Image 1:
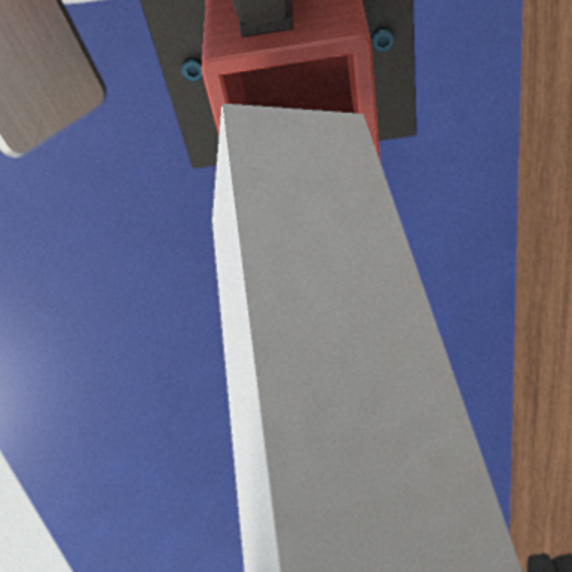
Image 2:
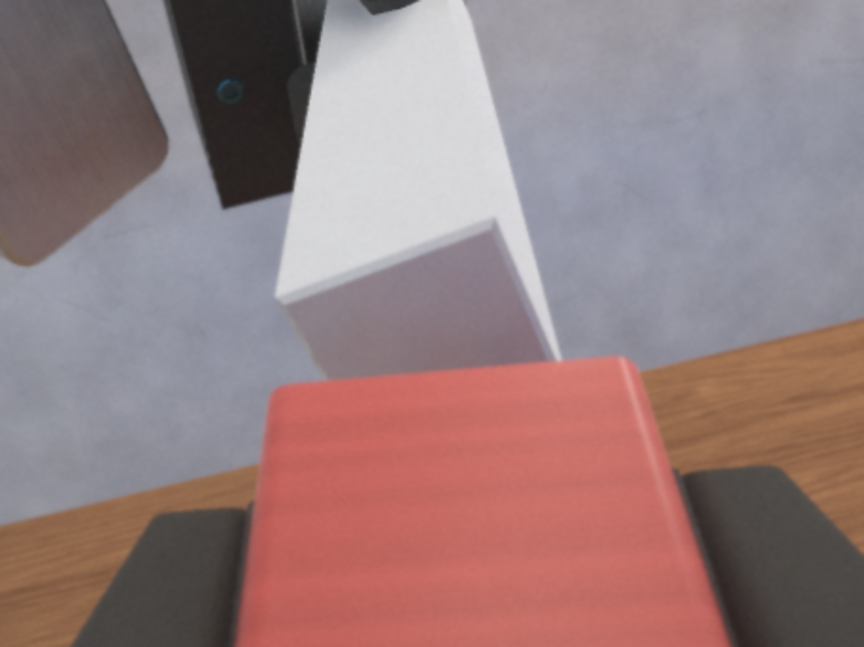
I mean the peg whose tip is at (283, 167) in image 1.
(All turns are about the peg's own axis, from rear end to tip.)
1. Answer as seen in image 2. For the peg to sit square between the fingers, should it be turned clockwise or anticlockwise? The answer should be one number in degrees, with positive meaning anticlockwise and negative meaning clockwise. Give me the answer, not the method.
-17

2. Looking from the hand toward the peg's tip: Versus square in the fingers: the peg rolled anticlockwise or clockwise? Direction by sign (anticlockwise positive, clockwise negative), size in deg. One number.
-17

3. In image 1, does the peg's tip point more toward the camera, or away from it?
away
